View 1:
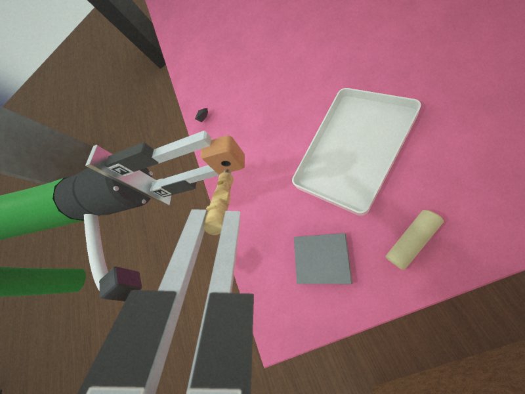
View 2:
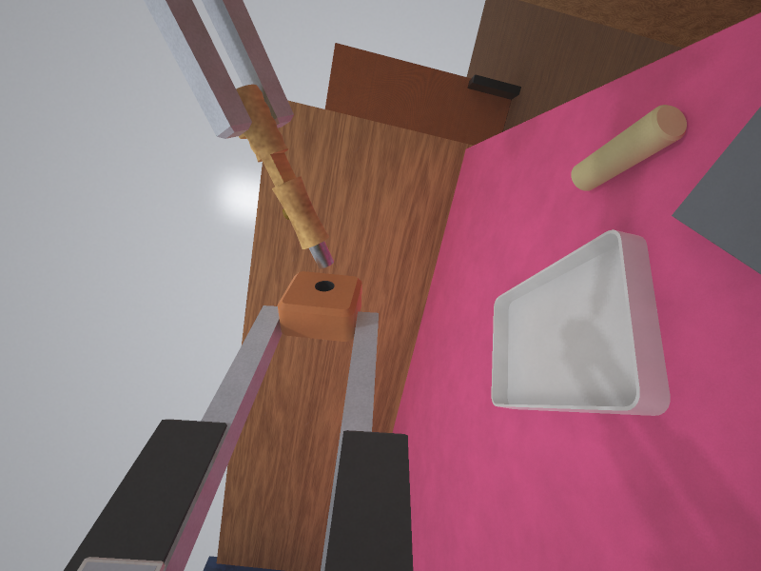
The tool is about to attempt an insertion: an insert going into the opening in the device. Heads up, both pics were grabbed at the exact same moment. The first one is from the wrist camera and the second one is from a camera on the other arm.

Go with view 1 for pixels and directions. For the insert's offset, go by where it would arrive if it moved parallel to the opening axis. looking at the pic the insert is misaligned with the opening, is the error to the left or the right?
to the right
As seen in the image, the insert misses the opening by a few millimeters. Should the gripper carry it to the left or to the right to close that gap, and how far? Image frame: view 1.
To the left, 2.2 mm
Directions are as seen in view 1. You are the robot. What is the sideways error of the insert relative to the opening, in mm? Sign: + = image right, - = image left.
+2.2 mm
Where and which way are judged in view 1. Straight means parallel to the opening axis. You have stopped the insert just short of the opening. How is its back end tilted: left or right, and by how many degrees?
Left, 6°
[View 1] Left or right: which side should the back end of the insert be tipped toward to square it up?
Right
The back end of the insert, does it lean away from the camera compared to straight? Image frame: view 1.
No
